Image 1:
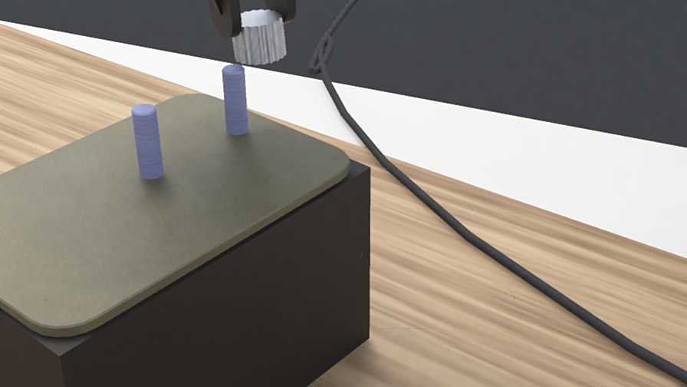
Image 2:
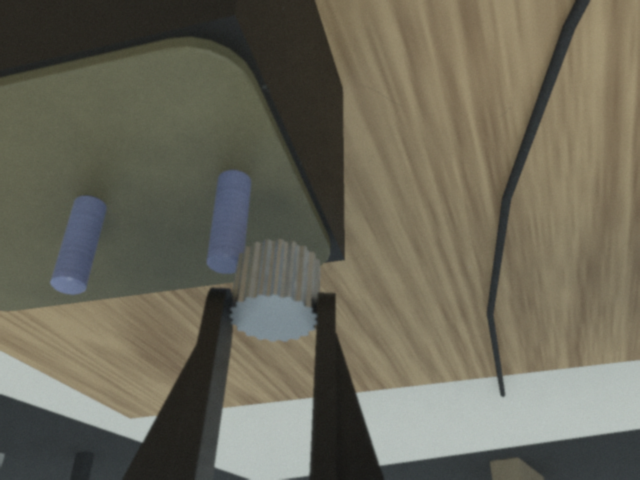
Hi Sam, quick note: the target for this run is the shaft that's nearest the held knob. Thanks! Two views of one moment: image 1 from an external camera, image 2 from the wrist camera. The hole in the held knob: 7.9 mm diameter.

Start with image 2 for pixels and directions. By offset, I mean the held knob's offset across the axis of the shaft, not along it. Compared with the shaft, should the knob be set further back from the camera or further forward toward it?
Further back
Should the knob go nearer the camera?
No
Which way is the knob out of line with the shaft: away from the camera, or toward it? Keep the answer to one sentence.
It is out of line toward the camera.
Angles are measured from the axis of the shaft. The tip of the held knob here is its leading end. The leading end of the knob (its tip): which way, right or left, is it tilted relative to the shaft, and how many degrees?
Right, 2°
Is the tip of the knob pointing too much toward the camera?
No
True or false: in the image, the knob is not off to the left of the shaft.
True
